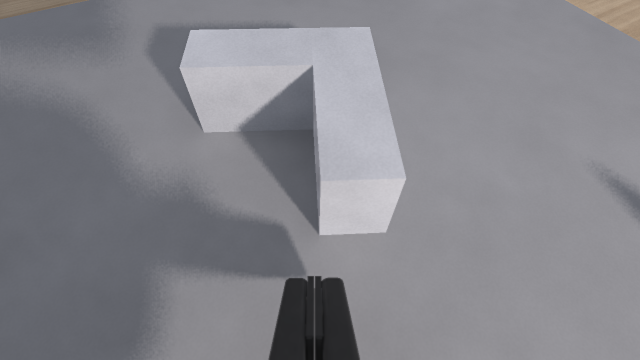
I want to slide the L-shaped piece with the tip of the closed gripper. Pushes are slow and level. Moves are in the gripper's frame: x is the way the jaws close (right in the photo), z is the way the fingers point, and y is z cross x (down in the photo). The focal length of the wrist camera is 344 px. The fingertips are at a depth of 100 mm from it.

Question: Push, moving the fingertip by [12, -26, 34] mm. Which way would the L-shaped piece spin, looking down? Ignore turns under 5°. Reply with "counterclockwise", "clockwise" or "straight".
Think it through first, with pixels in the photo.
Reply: The push goes from [314, 292] to [347, 173].
In the photo, it goes mostly up.
The center of mass is at [308, 107]. Projected to the push's height, it's at [308, 114].
The push's line passes right of the center of mass.
Pushing up, right of the center of mass, turns it counterclockwise.
Answer: counterclockwise

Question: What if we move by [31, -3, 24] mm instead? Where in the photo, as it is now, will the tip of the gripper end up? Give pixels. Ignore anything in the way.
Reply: [401, 242]

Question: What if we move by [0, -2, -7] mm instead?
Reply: [314, 300]

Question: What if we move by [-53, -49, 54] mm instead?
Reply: [181, 104]
